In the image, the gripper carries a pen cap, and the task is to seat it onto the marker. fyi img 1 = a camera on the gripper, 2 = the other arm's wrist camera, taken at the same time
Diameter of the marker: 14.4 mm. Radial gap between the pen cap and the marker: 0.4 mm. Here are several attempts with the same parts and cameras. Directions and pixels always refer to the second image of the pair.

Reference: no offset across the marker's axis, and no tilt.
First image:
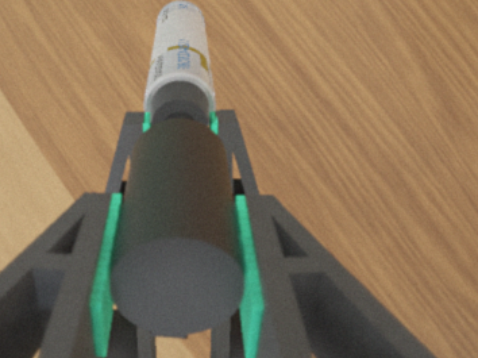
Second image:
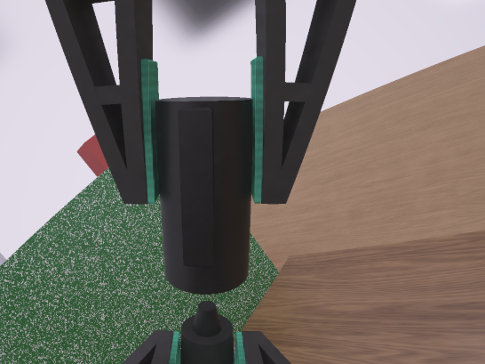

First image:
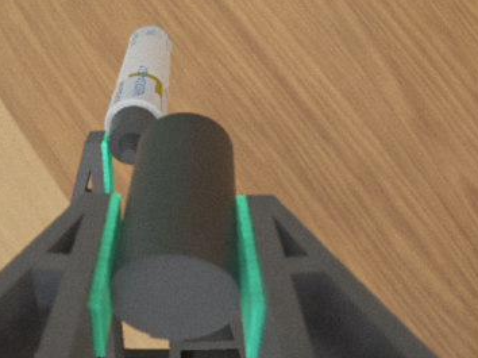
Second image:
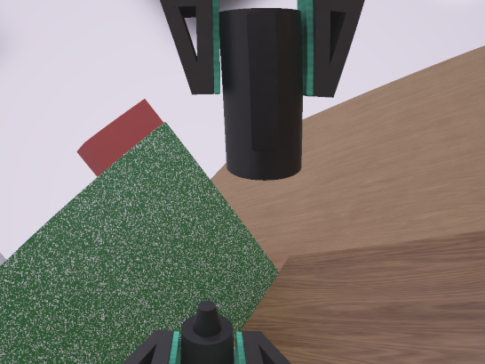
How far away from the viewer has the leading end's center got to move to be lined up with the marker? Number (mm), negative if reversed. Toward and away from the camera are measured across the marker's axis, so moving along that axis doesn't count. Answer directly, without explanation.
-18.1
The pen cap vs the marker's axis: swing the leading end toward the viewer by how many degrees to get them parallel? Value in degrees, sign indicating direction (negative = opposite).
6
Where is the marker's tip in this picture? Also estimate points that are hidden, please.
(206, 305)
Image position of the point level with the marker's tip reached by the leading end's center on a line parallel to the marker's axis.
(259, 270)
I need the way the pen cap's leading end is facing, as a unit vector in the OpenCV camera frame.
[0.07, 0.88, 0.46]

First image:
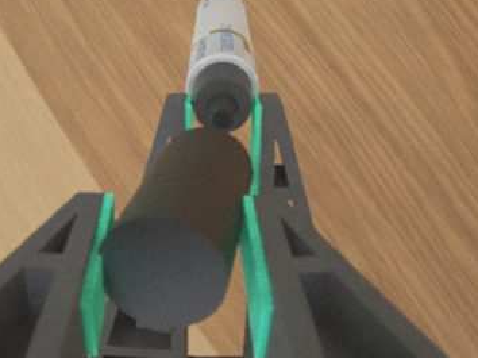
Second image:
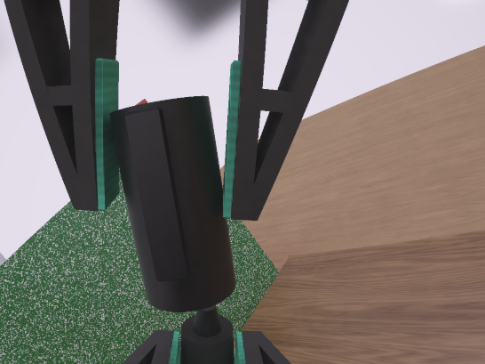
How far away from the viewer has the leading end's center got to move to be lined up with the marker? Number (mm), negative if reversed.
7.1
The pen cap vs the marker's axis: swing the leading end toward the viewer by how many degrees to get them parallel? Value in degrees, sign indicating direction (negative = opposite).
-7
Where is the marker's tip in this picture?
(206, 305)
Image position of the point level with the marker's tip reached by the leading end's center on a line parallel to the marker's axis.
(192, 324)
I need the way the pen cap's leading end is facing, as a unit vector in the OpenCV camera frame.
[0.16, 0.95, 0.25]

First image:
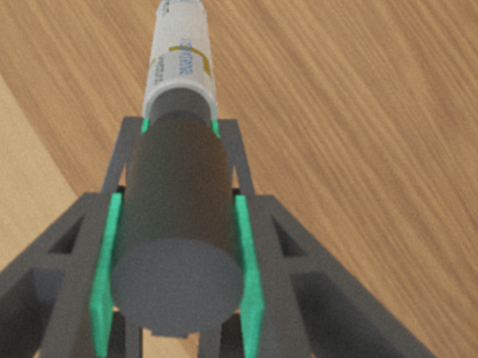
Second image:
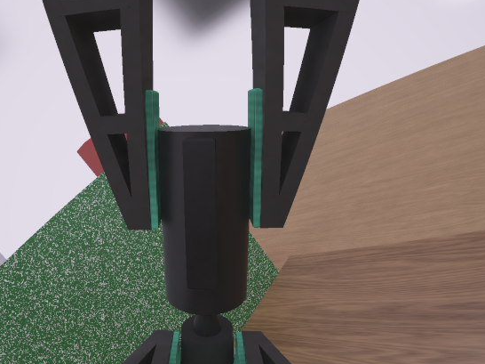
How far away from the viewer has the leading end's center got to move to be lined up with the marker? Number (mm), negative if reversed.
-0.3
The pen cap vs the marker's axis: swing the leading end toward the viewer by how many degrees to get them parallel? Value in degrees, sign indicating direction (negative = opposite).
-3
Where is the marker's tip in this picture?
(206, 305)
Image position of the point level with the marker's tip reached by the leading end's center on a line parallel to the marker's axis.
(206, 305)
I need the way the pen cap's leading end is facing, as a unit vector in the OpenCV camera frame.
[0.02, 0.95, 0.32]
